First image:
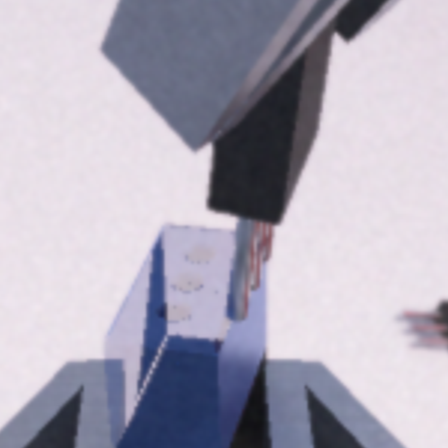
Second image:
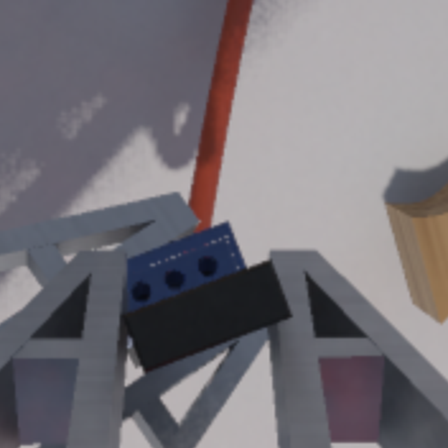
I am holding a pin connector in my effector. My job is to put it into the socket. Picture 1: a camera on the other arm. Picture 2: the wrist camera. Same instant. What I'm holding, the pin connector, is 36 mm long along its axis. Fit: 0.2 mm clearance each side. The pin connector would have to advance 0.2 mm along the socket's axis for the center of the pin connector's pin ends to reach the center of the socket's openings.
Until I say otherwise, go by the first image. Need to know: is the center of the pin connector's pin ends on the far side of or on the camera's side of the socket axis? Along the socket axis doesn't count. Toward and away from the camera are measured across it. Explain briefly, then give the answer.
Tip at (248, 285), socket at (188, 281)
Gap along the axis ≈ 0.2 mm
Pushed straight in, it lands at (248, 288)
Its miss has a component of 9.0 px towards the camera
Scale that way ≈ 8.44 px/mm
Offset = 9.0 / 8.44 = 1.1 mm
=> Camera's side
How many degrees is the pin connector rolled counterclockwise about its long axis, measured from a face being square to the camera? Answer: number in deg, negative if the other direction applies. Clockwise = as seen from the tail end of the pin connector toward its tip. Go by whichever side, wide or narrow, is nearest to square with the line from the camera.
-8
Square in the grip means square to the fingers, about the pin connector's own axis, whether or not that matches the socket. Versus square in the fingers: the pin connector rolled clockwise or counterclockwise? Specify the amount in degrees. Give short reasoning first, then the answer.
Across its tip, its midline runs from (239, 283) to (258, 287)
Square in the fingers, that would run from (240, 281) to (256, 289)
So it's rolled about 20° counterclockwise
=> Counterclockwise, 20°
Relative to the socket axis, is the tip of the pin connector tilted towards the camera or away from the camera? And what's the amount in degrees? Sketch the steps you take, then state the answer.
If it were straight, the pin connector would be seen about 57° from end-on
It's seen about 56° from end-on
Its tail end leans 57 - 56 = 1° towards the camera, so its tip points away from the camera
=> Away, 1°
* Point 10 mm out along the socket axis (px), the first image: (181, 143)
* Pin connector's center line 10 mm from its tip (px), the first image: (267, 148)
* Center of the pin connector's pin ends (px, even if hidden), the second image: (188, 317)
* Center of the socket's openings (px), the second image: (174, 279)
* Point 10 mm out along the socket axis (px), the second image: (172, 262)
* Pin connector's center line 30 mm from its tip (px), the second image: (203, 316)
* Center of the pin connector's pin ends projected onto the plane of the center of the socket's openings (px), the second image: (188, 317)
